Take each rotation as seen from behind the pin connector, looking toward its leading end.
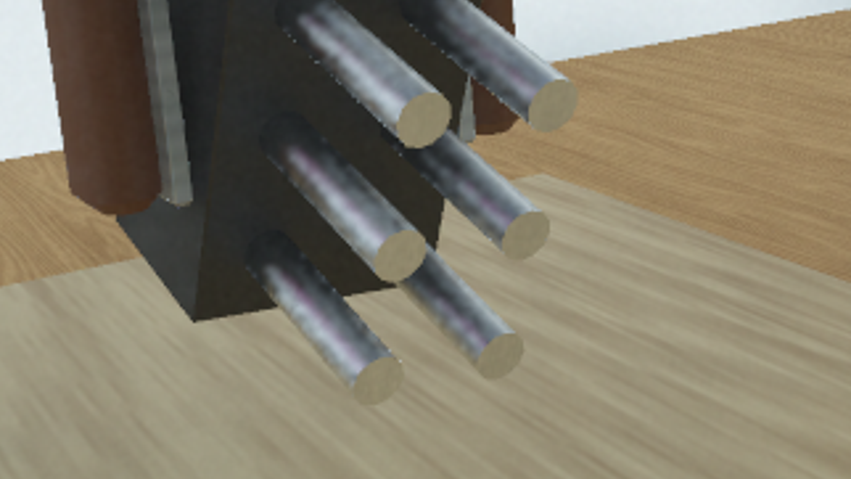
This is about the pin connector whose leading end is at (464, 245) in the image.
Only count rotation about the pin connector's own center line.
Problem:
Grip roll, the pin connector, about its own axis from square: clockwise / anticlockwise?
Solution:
anticlockwise

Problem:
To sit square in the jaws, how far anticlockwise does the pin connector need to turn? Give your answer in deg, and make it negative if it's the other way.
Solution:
-6
